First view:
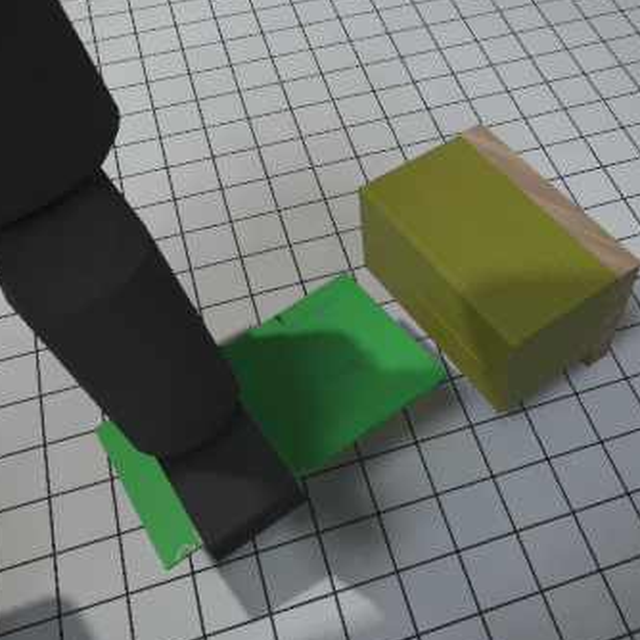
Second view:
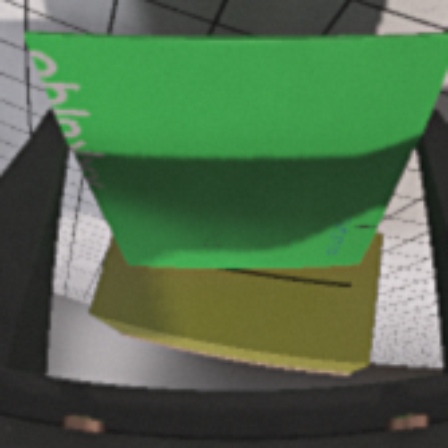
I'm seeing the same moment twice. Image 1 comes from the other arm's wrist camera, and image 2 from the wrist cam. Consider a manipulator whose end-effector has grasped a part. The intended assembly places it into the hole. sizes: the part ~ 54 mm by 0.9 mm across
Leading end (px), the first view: (393,319)
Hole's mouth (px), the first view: (427,305)
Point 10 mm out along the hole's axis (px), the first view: (399,321)
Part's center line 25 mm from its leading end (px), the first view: (321,366)
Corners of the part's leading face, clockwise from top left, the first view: (347,273), (445,370), (445,372), (348,275)
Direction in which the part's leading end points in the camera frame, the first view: [0.80, -0.54, 0.25]
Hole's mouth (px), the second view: (243,271)
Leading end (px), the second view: (243,267)
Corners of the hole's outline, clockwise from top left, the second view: (143,248), (347,282), (346,287), (142,253)
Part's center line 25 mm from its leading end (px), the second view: (243,230)
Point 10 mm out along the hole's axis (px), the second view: (242,262)
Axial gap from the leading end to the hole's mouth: 12 mm
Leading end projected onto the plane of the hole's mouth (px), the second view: (245,277)
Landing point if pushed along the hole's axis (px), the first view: (425,300)

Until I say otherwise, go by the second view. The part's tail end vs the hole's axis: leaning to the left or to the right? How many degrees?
1.3° right

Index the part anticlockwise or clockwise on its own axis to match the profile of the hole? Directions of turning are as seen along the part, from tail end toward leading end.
Clockwise

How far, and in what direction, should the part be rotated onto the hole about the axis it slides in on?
10.9 degrees clockwise

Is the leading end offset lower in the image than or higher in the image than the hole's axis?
Lower

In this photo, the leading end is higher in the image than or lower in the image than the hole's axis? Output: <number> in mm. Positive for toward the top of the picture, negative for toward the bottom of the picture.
-2

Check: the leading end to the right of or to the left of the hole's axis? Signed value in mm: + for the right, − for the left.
0

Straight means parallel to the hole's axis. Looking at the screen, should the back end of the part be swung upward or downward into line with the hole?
downward

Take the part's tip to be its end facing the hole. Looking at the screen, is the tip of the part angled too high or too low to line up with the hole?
Too low

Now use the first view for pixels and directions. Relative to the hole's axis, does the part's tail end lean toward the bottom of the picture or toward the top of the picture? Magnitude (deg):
2.2° down
